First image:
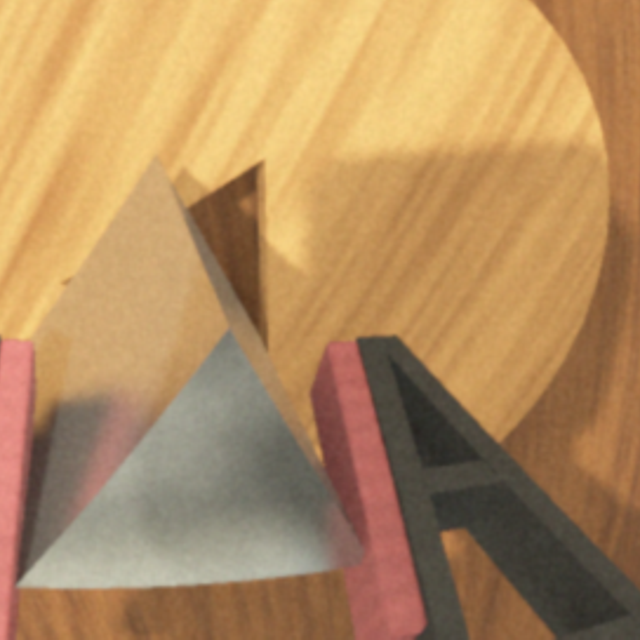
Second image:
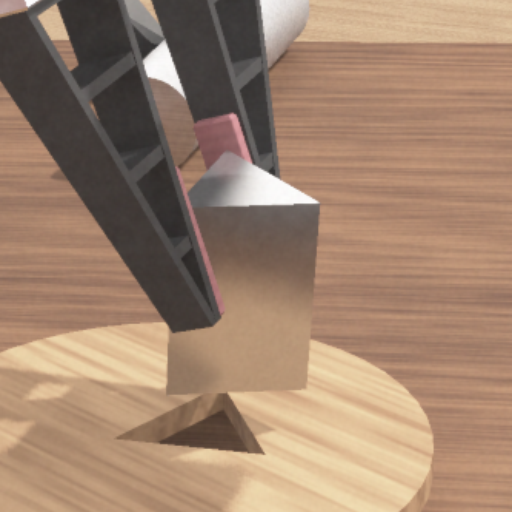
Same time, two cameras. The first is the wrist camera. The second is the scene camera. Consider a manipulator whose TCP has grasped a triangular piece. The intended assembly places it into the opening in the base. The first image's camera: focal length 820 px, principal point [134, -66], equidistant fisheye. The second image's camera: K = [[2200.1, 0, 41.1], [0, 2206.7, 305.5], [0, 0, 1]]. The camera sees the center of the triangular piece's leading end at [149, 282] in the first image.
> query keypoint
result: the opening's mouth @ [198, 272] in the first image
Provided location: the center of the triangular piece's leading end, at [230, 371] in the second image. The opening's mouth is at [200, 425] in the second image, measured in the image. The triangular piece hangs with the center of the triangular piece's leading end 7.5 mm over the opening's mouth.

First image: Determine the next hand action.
Swing the triangular piece's back end 3.6° to the left and 4.7° away from the viewer, pivoting on its leading end. Turn it 23.2° clockwise, as seen from its back end. Shift the triangular piece 4.9 mm to the right and 4.2 mm away from the viewer. Then push it straight in.
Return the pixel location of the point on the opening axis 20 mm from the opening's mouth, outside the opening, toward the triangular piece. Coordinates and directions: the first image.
[225, 389]
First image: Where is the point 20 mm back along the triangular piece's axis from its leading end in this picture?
[179, 398]
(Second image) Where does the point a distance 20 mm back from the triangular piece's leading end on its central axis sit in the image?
[235, 260]
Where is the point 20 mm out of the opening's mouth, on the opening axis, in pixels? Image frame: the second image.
[196, 311]
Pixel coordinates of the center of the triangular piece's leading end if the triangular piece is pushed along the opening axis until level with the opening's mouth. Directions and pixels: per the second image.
[231, 412]
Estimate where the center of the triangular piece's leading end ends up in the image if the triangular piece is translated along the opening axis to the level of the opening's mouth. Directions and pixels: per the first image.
[145, 246]
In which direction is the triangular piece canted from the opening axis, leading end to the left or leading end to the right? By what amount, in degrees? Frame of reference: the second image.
4.0° left
